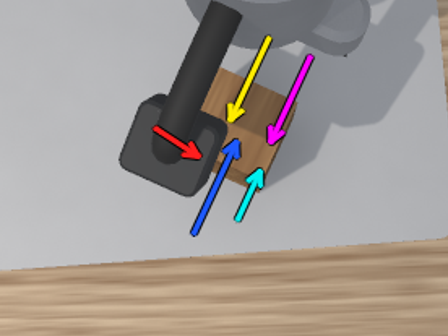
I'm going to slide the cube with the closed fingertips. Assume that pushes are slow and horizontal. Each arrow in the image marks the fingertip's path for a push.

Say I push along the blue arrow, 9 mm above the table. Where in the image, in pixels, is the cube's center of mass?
(239, 131)

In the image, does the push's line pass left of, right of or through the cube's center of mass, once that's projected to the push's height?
Through it

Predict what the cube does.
It slides along with almost no turn.
